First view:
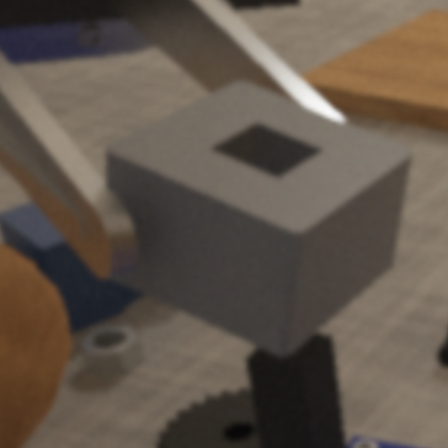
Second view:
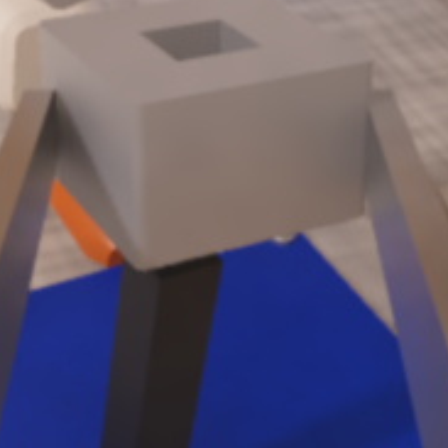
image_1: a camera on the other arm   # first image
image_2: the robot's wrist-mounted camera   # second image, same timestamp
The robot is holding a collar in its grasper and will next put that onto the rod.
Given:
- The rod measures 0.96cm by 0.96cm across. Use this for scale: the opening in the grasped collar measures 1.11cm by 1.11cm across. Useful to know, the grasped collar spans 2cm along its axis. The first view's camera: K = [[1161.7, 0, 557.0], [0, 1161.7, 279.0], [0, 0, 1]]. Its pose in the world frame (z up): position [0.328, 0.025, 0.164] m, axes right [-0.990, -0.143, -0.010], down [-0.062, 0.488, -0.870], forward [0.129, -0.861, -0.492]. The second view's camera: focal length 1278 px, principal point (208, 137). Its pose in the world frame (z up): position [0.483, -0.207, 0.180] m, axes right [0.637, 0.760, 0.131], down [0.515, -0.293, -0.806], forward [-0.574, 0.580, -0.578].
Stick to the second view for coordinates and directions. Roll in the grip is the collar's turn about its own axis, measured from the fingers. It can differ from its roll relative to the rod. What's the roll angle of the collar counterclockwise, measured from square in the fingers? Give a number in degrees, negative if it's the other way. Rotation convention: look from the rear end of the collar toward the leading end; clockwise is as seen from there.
26

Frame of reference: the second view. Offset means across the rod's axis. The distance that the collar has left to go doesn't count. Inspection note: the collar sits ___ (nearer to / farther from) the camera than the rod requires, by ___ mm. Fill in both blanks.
Nearer to, 3 mm

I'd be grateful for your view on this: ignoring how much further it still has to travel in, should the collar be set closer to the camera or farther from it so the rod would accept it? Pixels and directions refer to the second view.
farther

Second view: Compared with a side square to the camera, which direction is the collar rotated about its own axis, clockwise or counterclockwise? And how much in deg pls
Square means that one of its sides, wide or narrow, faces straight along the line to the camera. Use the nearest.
counterclockwise, 26 deg

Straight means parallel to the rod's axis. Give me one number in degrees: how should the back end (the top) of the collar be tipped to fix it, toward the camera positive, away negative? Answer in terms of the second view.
+11°

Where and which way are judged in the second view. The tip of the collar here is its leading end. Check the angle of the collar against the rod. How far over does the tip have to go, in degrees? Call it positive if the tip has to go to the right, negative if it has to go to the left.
-8°

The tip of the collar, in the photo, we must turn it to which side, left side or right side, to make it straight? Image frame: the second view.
left

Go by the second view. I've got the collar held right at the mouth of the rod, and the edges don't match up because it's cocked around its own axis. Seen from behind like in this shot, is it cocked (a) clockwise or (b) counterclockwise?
a

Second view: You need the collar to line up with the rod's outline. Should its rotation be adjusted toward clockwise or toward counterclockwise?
It should be adjusted toward counterclockwise.
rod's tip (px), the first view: (289, 346)
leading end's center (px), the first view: (255, 269)
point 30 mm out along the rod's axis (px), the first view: (263, 164)
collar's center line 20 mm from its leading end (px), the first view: (267, 150)
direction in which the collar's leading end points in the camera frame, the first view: [-0.22, 0.82, 0.53]
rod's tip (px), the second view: (174, 248)
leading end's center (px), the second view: (200, 191)
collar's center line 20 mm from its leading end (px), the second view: (199, 40)
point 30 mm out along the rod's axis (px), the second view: (203, 58)
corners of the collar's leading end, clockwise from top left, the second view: (43, 167), (249, 125), (369, 216), (137, 273)
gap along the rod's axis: 13 mm
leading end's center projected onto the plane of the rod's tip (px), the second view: (187, 266)
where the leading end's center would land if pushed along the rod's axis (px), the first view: (267, 342)
